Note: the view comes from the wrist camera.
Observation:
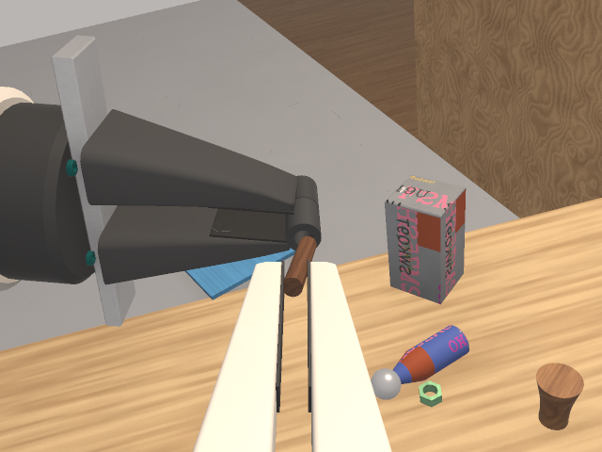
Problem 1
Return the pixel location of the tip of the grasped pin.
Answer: (307, 244)
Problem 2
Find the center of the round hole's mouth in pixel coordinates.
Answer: (303, 238)
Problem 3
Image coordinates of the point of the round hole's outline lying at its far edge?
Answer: (303, 245)
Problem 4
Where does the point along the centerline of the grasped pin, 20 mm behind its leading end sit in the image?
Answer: (298, 270)
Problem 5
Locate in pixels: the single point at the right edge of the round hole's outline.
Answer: (313, 237)
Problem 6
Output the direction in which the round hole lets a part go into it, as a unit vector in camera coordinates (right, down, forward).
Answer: [-0.03, -0.58, 0.81]
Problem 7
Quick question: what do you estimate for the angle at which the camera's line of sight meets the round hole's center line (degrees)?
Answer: 37
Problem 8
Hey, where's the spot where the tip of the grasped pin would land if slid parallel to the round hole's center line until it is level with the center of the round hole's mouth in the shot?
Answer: (307, 240)
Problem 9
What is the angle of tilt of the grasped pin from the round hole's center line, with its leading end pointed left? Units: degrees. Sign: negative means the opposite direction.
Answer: -9
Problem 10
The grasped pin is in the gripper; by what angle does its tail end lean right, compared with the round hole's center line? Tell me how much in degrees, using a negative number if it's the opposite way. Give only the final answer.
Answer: -9
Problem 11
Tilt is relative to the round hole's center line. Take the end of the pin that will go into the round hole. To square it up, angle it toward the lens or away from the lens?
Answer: Toward the lens
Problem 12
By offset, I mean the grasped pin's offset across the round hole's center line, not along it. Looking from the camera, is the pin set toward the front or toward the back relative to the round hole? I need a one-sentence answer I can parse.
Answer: It is set toward the back.
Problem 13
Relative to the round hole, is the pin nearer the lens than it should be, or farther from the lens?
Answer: Farther
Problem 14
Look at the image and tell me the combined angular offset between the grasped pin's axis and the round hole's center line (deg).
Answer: 19
